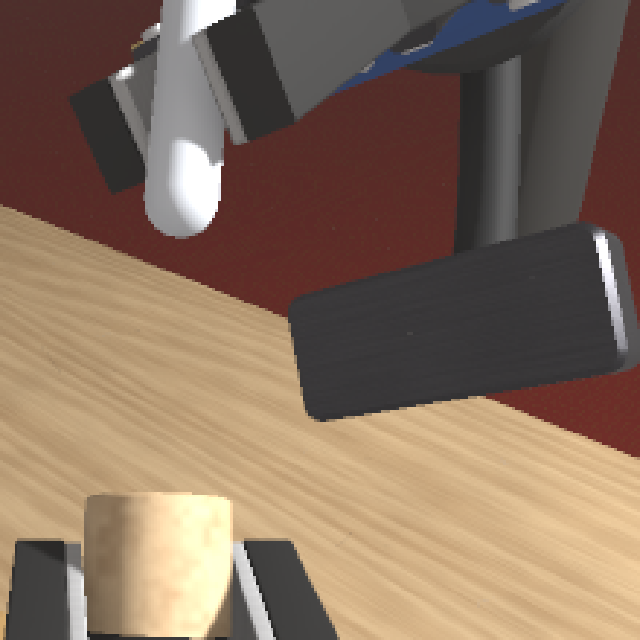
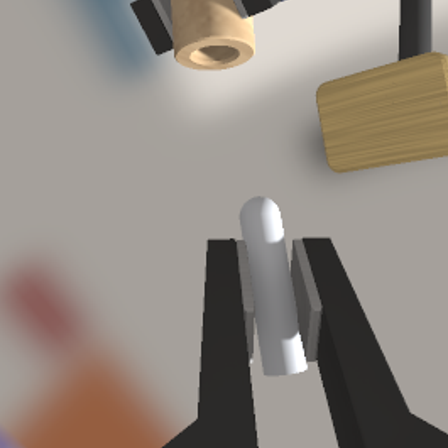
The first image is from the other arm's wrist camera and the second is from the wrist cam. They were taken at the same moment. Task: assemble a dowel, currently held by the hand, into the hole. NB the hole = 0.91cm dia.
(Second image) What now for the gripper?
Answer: Tilt the dowel's back end 4.3° left, pivoting on its tip. Move the dowel 6.3 mm left and 6.6 mm toward the camera. Then push it straight in.
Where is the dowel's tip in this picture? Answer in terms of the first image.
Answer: (178,234)
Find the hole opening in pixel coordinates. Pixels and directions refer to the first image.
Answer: (157,498)
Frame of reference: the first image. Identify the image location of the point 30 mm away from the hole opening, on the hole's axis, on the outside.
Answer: (160,258)
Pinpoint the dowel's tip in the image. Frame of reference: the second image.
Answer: (256,197)
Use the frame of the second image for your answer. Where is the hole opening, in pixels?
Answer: (214,55)
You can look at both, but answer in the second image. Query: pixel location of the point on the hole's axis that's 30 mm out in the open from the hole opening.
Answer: (225,196)
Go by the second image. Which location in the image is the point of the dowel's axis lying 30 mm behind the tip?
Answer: (281,345)
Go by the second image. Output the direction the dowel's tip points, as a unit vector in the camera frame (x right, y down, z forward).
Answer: [-0.14, -0.96, 0.24]
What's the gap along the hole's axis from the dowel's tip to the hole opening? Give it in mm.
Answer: 29.8 mm
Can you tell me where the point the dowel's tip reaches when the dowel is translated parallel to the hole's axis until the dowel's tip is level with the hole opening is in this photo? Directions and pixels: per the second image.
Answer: (245,64)
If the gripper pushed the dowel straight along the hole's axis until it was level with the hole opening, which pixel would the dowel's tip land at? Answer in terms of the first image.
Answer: (176,492)
